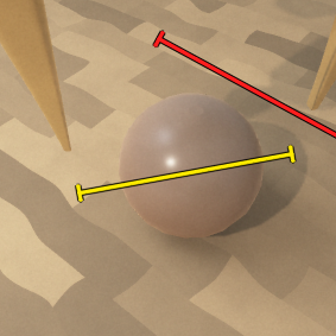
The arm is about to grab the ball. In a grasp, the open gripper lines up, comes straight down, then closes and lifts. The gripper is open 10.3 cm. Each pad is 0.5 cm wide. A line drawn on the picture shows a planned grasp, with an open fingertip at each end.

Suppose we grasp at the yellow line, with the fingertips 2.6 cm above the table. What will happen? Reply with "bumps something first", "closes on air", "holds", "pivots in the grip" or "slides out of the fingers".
holds
